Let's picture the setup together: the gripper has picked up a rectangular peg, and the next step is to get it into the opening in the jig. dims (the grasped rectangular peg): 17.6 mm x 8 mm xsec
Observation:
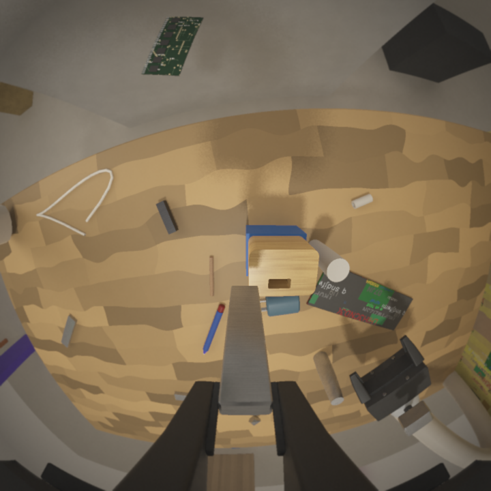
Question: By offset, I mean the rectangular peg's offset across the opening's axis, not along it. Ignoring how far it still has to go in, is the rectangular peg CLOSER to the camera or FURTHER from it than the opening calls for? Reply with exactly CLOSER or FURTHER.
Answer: CLOSER
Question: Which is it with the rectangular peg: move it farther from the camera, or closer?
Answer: Move it farther from the camera, 12 mm.
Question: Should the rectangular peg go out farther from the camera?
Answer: Yes
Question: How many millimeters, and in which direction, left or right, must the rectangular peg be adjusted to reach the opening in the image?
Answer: 25 mm, right
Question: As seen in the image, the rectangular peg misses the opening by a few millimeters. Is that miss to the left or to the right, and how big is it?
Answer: To the left, 25 mm
